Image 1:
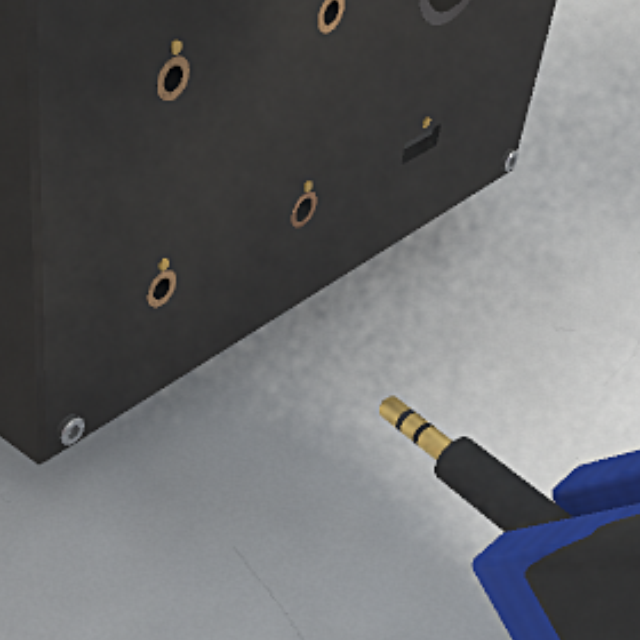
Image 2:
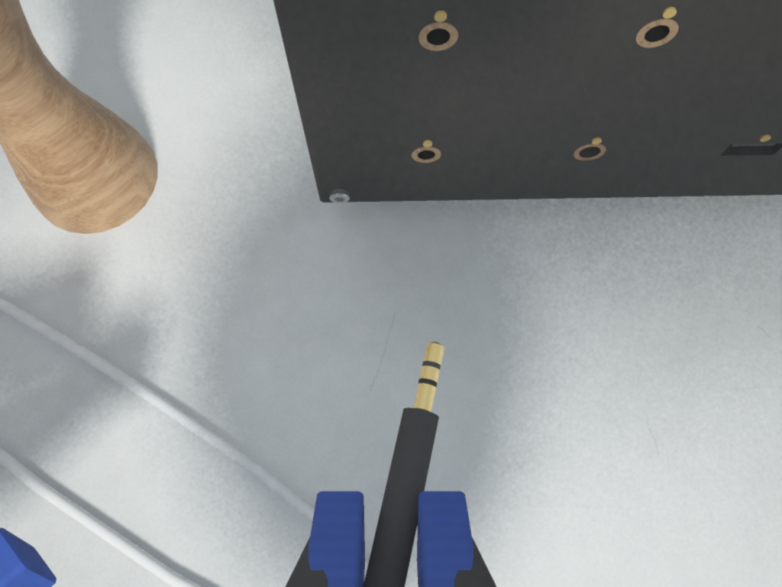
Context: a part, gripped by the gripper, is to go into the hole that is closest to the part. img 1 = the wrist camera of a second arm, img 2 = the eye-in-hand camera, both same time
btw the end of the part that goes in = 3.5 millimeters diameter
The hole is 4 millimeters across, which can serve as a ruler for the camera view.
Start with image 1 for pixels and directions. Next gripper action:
Swing the part's back end 7° toward the top of the picture and 13° to the far side, pivoting on its tip. Move the part 2.2 mm toward the bottom of the picture and 1.9 mm to the far side. Then guide it straight in.

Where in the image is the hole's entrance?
[161, 288]

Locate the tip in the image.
[386, 404]

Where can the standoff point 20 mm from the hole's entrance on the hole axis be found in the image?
[254, 344]

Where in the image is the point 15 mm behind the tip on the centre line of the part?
[459, 462]

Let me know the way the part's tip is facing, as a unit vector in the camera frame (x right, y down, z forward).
[-0.52, -0.50, 0.69]

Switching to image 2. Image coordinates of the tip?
[436, 343]

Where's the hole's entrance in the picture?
[426, 154]

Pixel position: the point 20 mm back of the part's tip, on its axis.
[414, 445]

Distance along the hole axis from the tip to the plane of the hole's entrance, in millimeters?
44.2 mm

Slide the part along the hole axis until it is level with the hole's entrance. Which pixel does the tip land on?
[427, 147]

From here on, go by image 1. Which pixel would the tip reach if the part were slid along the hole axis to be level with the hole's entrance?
[163, 273]

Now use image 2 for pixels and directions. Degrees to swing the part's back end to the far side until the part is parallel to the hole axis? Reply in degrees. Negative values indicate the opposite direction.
5
